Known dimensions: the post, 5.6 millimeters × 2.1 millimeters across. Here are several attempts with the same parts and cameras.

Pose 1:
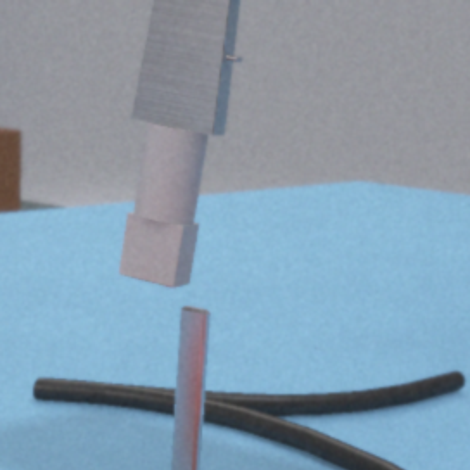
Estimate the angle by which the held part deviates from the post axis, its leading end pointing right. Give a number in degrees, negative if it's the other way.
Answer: -5.7

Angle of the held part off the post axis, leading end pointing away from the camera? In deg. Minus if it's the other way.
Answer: 0.0

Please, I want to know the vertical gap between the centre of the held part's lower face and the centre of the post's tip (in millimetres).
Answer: 4

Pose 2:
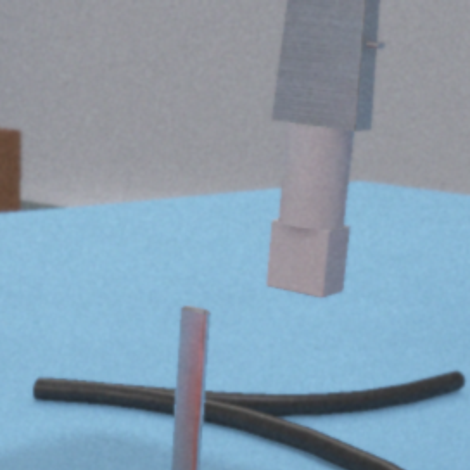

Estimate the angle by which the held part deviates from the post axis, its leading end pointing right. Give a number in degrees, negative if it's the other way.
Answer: -0.2

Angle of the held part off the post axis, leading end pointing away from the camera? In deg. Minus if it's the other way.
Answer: 2.5

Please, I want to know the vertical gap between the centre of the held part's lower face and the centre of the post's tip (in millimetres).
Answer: 6

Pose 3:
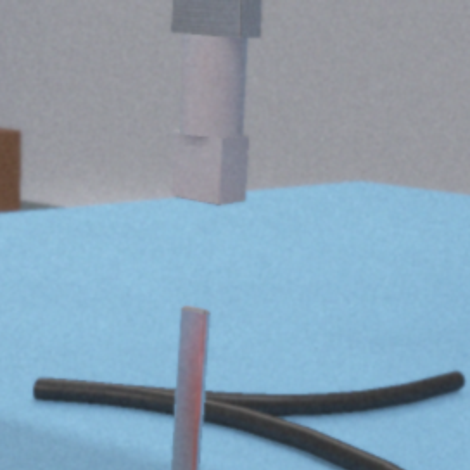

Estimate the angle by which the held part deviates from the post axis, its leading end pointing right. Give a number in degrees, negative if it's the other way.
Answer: 1.6

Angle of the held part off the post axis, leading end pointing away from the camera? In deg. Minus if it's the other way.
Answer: 2.7

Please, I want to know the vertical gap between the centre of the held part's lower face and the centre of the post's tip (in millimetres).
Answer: 18

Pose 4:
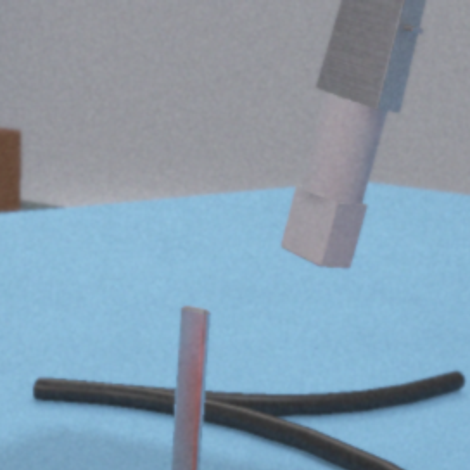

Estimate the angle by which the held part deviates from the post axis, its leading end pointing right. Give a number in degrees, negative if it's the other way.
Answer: -9.2

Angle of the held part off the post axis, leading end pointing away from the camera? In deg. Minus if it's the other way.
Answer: 3.4

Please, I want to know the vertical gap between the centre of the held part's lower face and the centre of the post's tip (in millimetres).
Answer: 10

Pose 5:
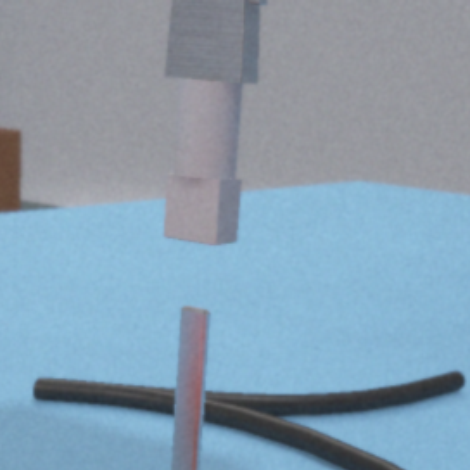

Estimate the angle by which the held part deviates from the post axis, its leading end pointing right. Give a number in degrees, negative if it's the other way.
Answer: 0.0

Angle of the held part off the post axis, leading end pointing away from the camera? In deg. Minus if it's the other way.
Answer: 0.0

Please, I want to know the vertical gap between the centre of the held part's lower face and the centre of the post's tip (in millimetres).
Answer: 11
